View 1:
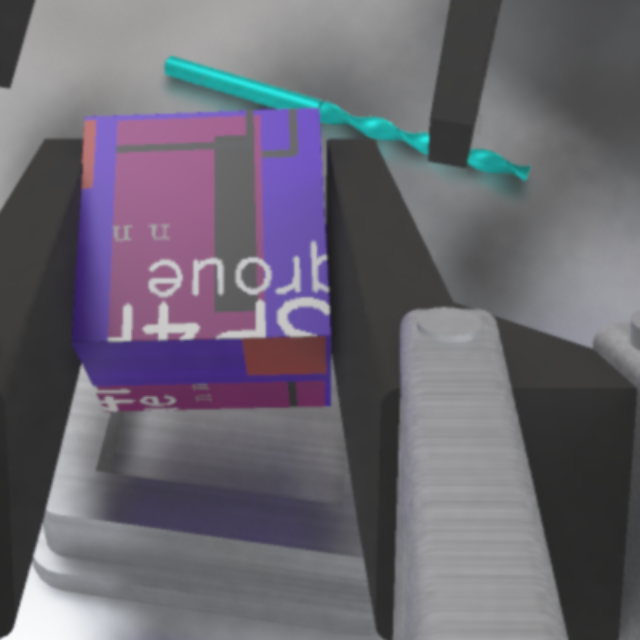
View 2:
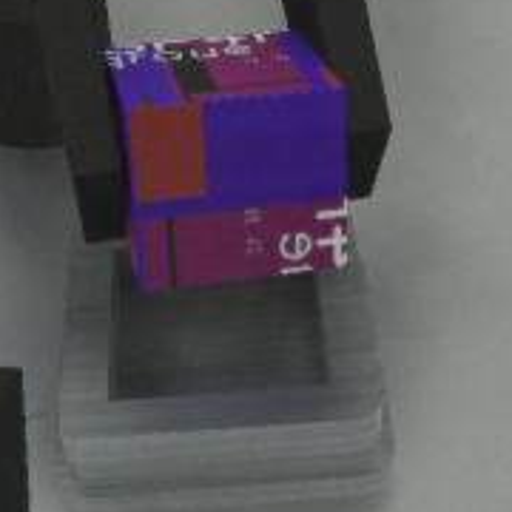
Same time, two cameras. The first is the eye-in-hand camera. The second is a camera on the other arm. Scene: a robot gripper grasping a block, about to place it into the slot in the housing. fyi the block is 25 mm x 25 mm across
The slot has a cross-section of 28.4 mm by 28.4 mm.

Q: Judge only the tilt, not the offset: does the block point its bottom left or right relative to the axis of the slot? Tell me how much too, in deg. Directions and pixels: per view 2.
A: 1.2° left

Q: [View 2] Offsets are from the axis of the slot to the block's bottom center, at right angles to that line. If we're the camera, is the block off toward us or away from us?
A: toward us

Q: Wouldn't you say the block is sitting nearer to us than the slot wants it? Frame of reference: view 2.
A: Yes

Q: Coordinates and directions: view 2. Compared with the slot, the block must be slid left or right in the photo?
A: Left

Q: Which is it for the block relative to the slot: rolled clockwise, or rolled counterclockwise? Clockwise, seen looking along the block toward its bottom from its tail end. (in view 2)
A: counterclockwise

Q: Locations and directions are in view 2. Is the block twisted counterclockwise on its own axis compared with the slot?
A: yes

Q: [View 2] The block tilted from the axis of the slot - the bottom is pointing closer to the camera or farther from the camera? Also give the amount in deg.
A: 18.2° closer

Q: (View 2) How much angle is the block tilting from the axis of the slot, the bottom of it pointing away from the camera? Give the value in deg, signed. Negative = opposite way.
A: -18.2

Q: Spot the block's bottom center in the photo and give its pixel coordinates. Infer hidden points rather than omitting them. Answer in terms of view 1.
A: (217, 301)

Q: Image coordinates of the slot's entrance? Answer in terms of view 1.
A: (235, 384)

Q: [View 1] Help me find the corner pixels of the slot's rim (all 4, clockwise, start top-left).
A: (144, 281), (360, 306), (342, 505), (95, 470)

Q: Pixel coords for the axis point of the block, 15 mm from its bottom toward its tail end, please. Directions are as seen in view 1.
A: (206, 249)

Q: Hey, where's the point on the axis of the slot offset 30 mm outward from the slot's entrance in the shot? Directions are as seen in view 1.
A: (235, 215)

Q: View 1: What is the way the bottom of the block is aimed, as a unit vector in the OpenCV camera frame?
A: [0.08, 0.54, 0.84]

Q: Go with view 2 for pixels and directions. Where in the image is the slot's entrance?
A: (216, 312)

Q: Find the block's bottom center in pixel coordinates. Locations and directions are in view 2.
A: (227, 237)

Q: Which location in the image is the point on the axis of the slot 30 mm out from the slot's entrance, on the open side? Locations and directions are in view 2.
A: (200, 136)

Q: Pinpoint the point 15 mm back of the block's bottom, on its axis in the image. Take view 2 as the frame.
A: (221, 125)

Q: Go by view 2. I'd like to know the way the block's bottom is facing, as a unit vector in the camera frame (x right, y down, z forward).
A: [0.02, 0.90, 0.43]

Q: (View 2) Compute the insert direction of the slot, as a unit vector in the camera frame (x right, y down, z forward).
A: [0.01, 0.72, 0.69]

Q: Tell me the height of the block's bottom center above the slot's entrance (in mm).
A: 14.2

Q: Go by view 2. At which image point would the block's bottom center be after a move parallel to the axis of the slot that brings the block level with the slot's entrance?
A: (233, 315)

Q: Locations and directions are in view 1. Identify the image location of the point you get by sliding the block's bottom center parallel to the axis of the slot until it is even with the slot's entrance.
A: (218, 376)

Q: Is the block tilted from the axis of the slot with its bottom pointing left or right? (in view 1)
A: right
